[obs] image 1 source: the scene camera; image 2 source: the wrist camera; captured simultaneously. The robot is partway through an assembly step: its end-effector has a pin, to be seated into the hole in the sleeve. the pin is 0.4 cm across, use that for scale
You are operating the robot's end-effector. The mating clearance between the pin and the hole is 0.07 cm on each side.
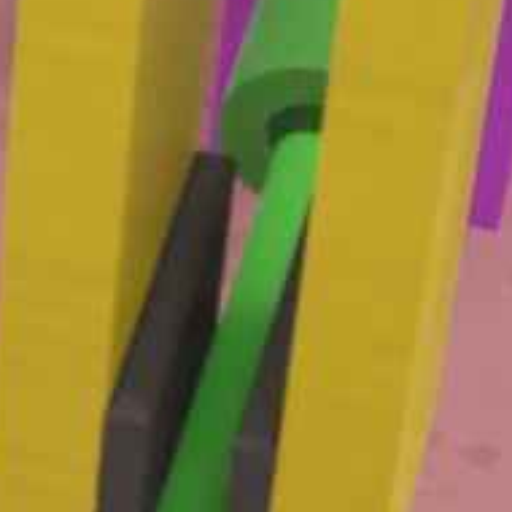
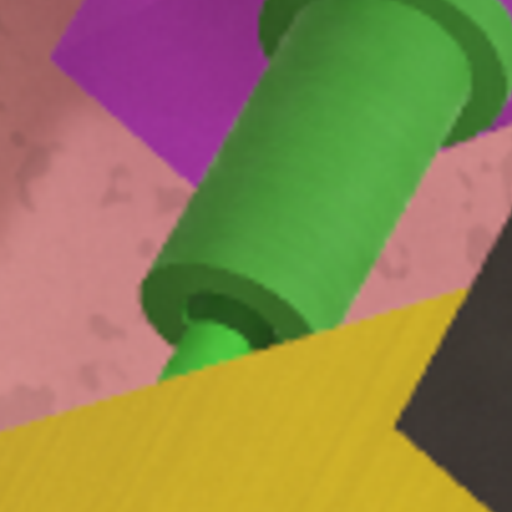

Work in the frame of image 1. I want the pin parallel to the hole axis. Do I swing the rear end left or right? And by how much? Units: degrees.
0°
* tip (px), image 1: (311, 161)
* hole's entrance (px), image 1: (315, 145)
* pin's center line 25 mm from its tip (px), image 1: (204, 499)
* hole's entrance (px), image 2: (228, 325)
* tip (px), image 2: (219, 344)
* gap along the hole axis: 1 mm
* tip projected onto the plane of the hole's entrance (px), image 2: (229, 326)
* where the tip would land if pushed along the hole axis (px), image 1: (316, 145)
